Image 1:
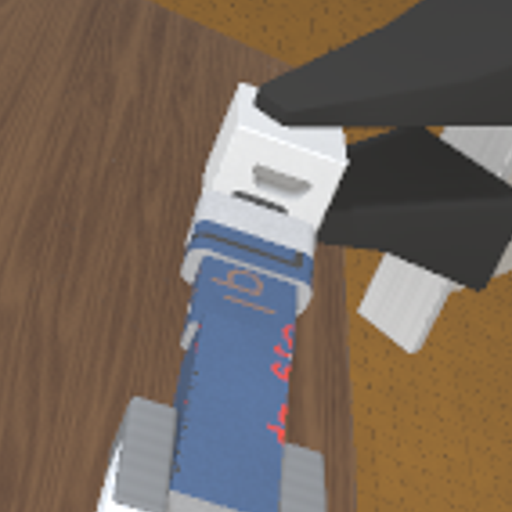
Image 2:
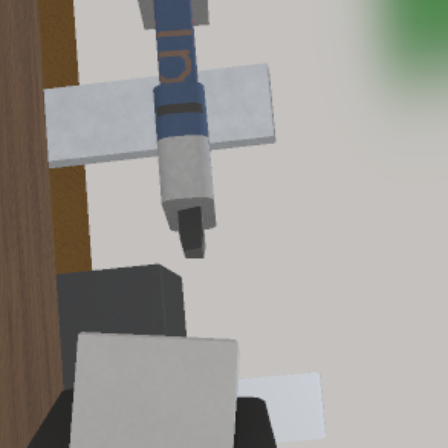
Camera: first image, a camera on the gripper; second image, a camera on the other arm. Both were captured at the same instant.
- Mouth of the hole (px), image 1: [279, 184]
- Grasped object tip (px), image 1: [257, 204]
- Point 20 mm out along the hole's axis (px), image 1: [280, 240]
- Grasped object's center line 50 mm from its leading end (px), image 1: [225, 428]
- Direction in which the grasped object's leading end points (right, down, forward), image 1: [0.06, -0.48, 0.88]
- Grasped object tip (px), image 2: [193, 253]
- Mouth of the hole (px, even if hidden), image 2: [179, 341]
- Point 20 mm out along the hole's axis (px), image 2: [187, 190]
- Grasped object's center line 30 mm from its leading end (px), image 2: [177, 45]
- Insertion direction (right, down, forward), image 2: [-0.05, 0.99, -0.15]
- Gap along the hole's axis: 1.22 cm
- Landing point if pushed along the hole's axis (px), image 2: [188, 344]
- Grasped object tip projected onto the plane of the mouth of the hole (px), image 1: [258, 171]

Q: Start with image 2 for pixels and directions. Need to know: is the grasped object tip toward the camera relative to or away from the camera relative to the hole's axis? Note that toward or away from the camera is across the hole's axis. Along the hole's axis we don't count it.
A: Away

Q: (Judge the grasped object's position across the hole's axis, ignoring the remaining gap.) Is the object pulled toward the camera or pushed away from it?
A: pushed

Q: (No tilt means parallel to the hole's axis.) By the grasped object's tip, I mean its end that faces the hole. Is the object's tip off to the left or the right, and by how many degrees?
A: The right, 7.7°

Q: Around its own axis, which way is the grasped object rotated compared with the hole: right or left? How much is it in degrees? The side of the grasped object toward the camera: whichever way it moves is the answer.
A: Right, 0.9°

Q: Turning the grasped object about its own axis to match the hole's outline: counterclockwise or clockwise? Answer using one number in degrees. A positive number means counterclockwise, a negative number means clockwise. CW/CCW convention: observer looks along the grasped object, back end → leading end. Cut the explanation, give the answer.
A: -0.9

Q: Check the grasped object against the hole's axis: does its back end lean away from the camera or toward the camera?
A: Away

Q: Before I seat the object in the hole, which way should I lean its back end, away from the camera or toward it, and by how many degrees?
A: Toward the camera, by 1.9 degrees.
